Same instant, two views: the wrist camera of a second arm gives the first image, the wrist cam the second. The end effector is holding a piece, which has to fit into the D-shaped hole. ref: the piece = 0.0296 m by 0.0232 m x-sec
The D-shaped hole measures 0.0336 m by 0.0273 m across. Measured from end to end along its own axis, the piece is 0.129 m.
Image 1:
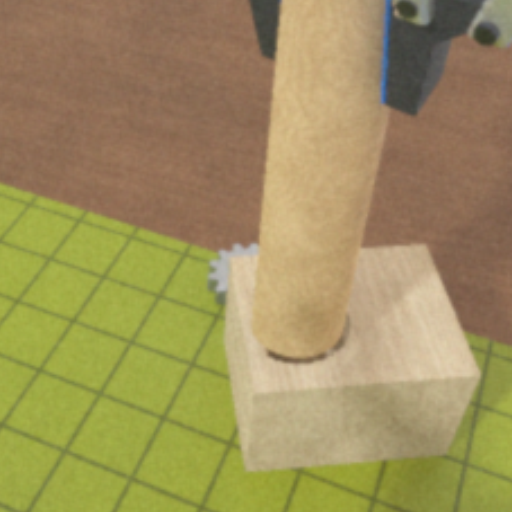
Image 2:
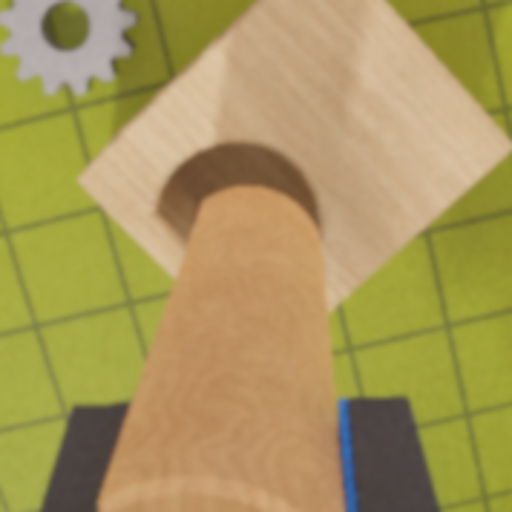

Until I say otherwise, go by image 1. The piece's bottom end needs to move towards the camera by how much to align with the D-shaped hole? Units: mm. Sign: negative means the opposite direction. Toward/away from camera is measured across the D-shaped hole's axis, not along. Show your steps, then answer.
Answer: Image 1: tip at (294, 321), D-shaped hole at (294, 319)
Image 2: tip at (248, 258), D-shaped hole at (236, 224)
Let g be the gap along the axis, d the offset away from image 1's camera, and s the offset to the right in image 1
s ≈ 0.1 mm
In image 1 it looks -0.6 mm out along the axis: 0.64 g + 0.77 d = -0.6
In image 2 it looks 6.1 mm out along the axis: 0.25 g - 0.79 d - 0.57 s = 6.1
Solving: g = 6.1 mm, d = -5.9 mm
=> -5.9
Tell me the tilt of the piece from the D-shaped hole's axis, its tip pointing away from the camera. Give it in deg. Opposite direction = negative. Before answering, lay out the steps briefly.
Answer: If it were straight, the piece would be seen about 40° from end-on
It's seen about 40° from end-on
Its tail end leans 40 - 40 = 0°
=> 0
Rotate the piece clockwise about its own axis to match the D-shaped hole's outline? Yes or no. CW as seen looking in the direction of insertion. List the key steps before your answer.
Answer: Across its tip, its midline runs from (266, 306) to (324, 337)
Matched to the D-shaped hole, that would run from (261, 323) to (327, 318)
So it's rolled about 42° clockwise
=> No
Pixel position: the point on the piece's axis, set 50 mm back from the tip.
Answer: (312, 202)
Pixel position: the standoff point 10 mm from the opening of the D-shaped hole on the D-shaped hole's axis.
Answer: (297, 298)
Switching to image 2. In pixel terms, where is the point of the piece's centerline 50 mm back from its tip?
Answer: (236, 342)
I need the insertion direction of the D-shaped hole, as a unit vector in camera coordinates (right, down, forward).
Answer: [-0.06, -0.27, 0.96]
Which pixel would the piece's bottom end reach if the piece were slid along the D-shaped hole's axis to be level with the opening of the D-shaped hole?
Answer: (249, 250)
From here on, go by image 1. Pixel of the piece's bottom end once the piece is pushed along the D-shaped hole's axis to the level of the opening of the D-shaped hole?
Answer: (292, 333)
